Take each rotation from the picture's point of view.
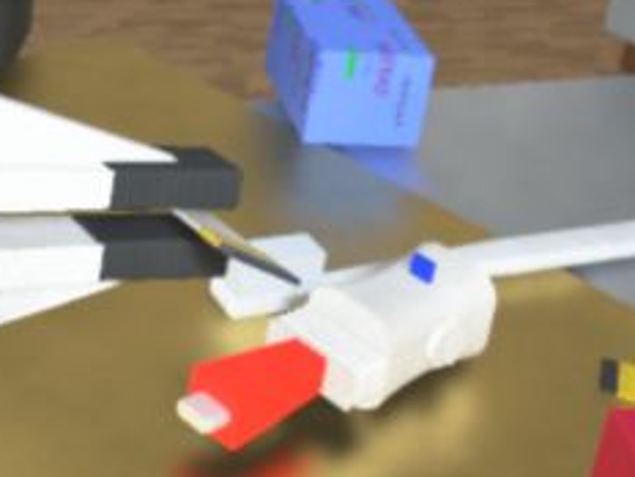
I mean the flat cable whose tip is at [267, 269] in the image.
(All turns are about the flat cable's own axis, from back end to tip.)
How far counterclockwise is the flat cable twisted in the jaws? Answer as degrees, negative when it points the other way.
-22
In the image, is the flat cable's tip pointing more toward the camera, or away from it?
toward
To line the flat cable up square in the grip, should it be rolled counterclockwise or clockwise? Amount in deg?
counterclockwise, 22°
